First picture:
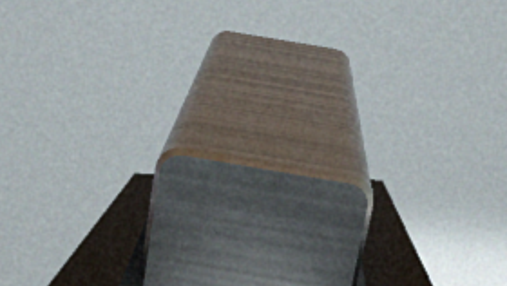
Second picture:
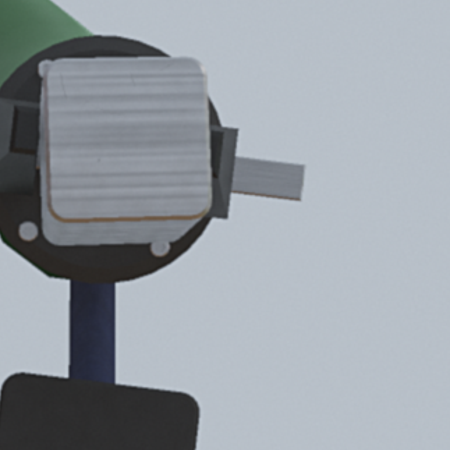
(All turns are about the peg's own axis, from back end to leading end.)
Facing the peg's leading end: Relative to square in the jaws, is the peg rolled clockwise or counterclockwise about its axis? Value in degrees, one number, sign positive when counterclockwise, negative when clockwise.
9
